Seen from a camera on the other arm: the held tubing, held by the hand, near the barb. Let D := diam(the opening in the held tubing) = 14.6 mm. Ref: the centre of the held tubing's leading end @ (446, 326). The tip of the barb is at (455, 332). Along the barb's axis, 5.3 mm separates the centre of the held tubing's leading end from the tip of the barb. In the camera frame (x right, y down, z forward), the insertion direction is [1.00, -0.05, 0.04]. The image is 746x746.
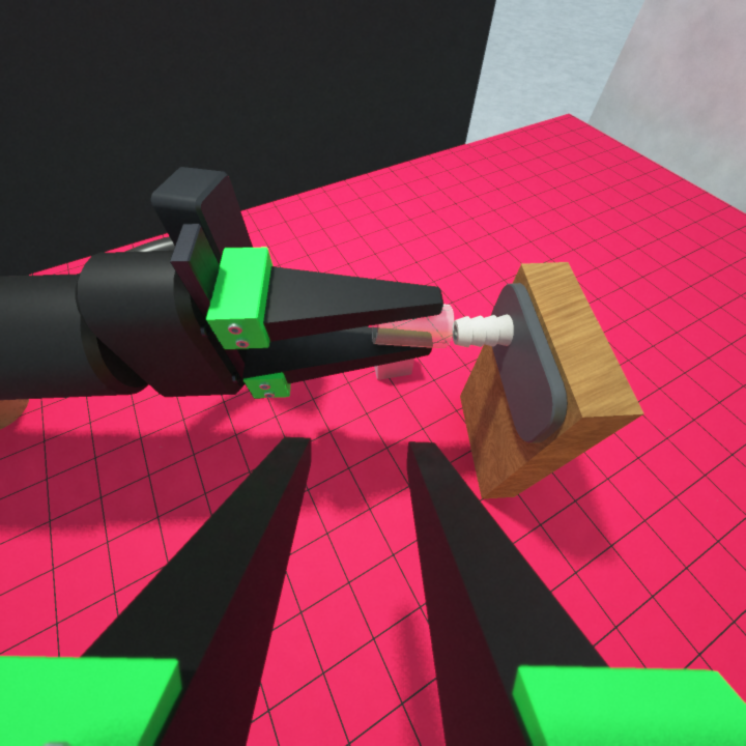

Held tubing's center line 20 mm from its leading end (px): (401, 323)
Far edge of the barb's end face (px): (452, 332)
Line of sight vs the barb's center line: 75 degrees
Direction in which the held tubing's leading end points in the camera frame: [0.99, 0.05, 0.16]
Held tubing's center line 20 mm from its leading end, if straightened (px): (400, 328)
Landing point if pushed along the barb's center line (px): (457, 326)

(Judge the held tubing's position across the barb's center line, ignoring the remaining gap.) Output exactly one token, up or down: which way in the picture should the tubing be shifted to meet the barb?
down

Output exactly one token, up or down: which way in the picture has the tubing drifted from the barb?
up

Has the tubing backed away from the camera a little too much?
No

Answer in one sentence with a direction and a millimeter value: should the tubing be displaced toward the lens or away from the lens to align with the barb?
It should be displaced 4.6 mm away from the lens.

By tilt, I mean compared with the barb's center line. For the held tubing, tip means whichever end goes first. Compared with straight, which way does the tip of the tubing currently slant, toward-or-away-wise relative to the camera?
Away from the camera

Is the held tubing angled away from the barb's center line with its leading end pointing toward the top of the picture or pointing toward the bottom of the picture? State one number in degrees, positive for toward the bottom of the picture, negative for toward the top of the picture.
6
